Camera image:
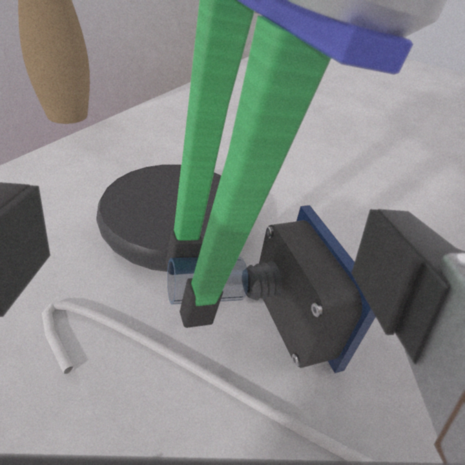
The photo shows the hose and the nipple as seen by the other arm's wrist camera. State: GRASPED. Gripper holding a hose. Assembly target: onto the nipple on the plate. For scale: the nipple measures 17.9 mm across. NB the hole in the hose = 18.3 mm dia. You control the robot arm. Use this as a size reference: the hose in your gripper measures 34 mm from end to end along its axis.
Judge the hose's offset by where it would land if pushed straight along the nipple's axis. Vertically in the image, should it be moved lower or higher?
Lower
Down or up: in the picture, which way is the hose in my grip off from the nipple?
up
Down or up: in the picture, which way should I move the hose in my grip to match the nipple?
down
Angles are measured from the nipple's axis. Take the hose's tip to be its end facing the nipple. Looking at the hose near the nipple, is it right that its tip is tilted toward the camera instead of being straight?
No
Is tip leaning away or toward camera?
away
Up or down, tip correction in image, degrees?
Up 7°
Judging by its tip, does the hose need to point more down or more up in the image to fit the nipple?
up
